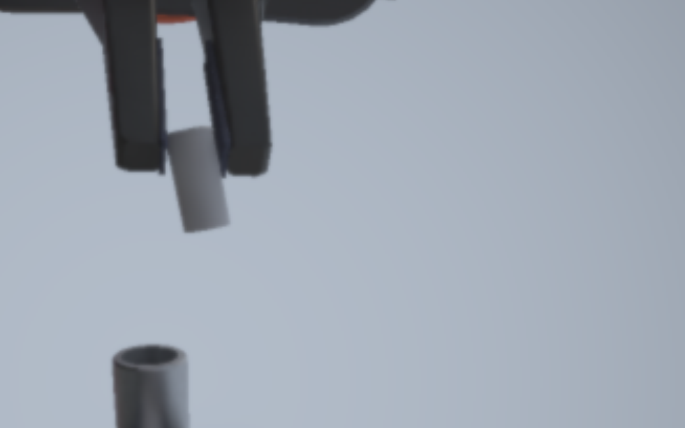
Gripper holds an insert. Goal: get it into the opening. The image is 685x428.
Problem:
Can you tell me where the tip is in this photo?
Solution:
(207, 228)
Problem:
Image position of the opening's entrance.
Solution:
(149, 355)
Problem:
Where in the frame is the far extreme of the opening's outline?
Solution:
(150, 346)
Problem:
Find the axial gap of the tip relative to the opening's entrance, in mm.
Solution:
19.0 mm
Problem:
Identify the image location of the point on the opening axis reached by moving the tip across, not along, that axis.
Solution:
(144, 231)
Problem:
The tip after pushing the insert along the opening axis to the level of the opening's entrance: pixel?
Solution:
(209, 351)
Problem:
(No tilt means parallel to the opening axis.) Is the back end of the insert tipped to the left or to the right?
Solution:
left
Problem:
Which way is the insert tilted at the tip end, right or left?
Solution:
Right
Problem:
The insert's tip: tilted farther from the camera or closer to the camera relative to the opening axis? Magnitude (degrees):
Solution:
Closer, 6 deg
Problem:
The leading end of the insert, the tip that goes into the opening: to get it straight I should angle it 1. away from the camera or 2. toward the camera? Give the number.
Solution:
1
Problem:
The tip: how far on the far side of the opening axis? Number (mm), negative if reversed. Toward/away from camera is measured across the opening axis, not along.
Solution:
1.3
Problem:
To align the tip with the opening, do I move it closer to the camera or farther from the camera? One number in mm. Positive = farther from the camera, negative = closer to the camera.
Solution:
-1.3
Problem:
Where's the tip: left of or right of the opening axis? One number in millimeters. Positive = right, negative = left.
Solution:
9.2
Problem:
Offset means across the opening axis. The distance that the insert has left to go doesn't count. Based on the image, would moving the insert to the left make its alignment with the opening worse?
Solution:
No
